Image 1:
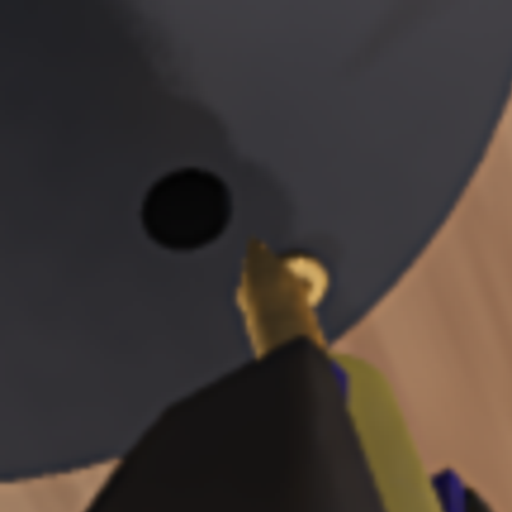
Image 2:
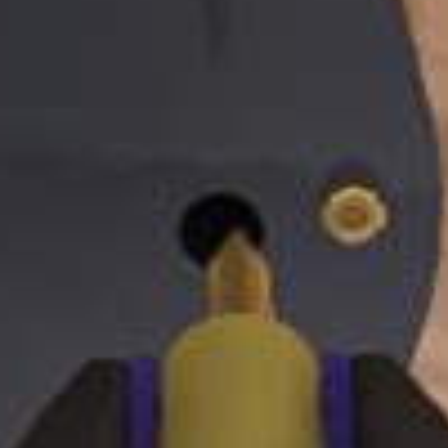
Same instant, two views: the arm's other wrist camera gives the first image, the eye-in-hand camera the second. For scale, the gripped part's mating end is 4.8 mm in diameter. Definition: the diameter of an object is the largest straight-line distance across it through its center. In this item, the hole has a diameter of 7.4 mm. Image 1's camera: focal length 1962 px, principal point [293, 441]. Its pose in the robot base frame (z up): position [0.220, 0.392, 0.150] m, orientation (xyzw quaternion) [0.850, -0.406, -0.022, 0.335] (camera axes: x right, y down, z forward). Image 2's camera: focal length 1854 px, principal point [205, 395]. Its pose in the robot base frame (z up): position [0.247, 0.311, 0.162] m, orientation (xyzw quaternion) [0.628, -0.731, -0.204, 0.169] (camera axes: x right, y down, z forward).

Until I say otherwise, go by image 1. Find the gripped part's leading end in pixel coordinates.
[252, 240]

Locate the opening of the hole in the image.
[187, 210]

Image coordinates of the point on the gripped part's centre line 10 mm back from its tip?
[279, 315]

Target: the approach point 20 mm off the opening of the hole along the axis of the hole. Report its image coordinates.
[241, 351]

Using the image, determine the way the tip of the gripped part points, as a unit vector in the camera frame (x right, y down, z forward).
[-0.20, -0.61, 0.76]

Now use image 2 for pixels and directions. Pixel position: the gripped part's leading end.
[237, 232]

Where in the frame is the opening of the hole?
[221, 232]

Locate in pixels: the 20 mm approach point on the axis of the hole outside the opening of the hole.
[220, 346]

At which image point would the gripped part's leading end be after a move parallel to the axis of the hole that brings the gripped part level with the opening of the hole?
[236, 194]

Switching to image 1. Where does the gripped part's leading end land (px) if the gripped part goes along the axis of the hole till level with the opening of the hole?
[232, 191]

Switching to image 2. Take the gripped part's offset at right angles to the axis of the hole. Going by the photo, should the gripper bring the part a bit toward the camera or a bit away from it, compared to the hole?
A bit away from the camera, 4 mm.

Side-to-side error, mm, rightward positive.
1 mm

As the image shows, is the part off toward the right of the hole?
Yes

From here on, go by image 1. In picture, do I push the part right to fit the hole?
No

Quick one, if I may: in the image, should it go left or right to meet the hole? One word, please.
left
